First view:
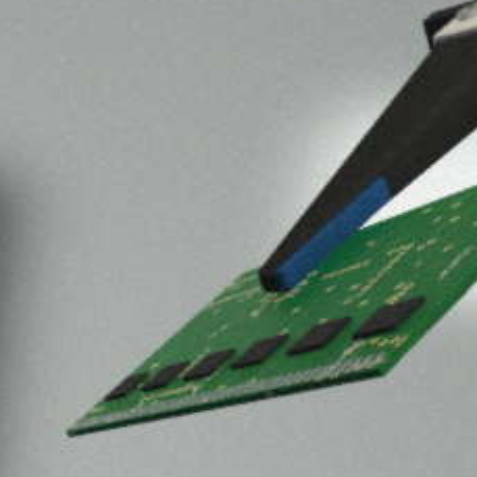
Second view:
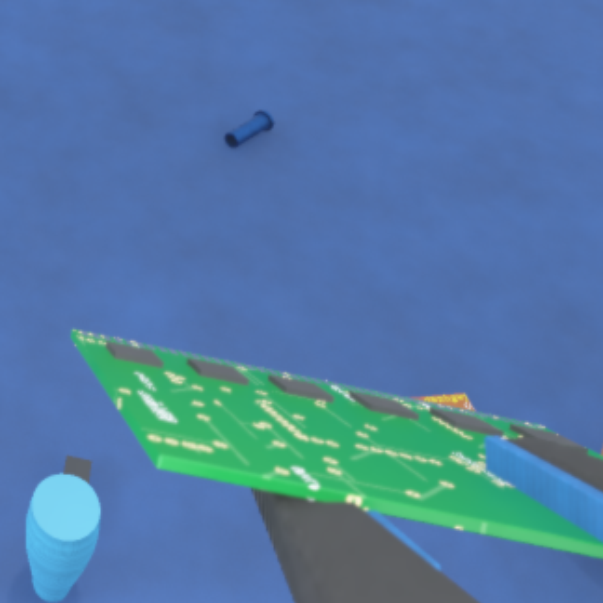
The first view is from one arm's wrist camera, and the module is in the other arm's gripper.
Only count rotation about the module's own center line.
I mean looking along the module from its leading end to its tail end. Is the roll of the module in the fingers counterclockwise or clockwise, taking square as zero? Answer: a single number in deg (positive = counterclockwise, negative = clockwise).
+12.8

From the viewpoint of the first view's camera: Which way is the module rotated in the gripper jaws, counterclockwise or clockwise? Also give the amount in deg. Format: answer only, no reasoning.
counterclockwise, 12.8°

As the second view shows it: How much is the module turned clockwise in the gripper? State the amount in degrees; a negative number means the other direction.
+12.8

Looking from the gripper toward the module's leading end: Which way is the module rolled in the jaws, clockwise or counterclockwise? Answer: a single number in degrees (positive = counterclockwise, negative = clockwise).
-12.8
